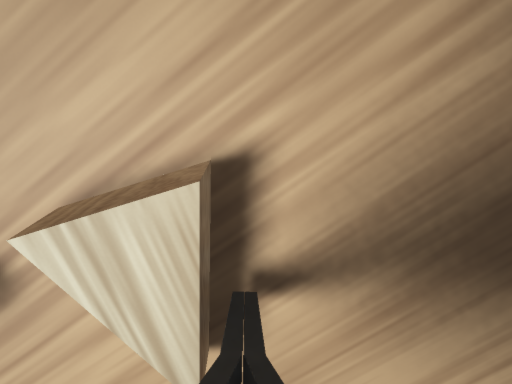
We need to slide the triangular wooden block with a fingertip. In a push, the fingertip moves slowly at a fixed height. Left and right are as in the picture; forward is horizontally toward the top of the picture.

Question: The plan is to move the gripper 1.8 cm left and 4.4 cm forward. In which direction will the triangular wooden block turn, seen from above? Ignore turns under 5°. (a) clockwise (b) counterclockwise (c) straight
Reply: b

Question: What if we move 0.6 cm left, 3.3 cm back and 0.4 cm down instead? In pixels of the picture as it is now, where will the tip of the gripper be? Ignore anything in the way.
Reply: (231, 367)

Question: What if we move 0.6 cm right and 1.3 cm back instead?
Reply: (260, 333)
